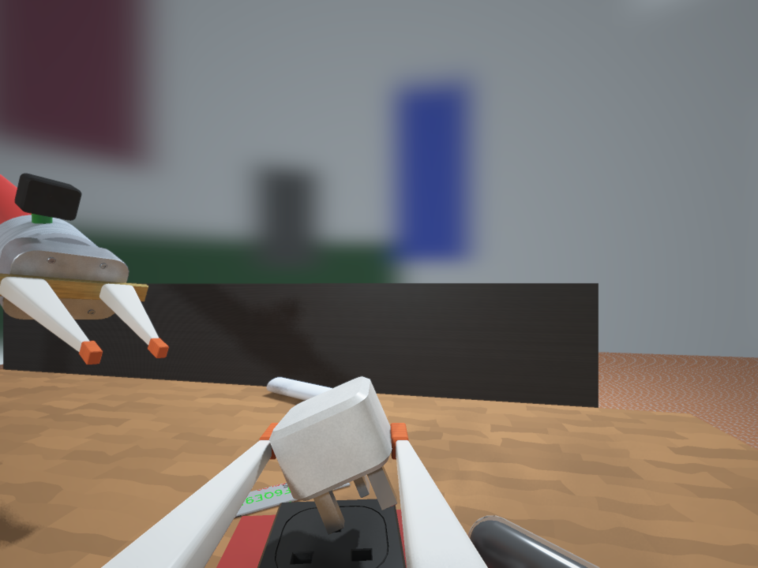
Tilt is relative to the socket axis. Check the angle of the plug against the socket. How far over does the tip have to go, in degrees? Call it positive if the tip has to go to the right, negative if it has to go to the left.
-23.4°

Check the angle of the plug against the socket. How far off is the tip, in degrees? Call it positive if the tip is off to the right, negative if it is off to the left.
+23.4°

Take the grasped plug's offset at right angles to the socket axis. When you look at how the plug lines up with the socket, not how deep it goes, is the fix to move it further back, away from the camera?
No

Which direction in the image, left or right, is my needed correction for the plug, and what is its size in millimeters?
Left, 12.6 mm

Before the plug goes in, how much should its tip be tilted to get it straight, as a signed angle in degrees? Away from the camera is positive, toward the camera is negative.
+5.3°

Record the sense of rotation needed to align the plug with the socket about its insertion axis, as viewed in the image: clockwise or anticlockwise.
anticlockwise

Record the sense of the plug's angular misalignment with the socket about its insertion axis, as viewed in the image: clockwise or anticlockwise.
clockwise
